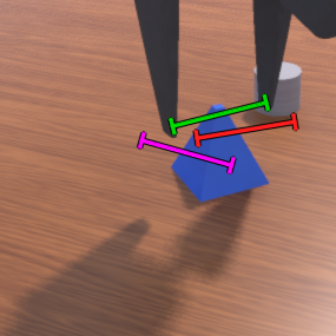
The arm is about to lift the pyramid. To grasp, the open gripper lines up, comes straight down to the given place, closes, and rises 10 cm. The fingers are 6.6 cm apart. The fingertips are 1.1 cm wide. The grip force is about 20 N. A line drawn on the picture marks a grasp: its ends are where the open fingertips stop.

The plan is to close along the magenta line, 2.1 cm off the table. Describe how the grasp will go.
It slips out of the fingers as they lift.
